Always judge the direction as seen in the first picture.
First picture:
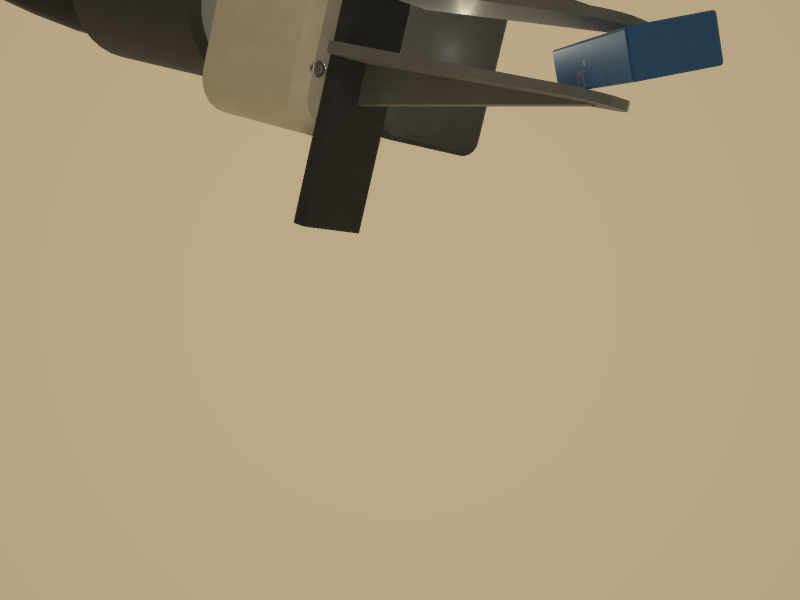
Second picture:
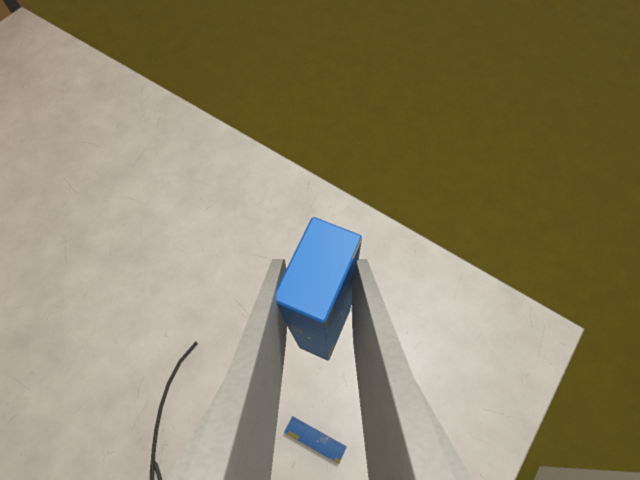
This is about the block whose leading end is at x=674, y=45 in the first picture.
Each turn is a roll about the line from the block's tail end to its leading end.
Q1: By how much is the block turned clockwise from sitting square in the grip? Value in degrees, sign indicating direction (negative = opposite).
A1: -24
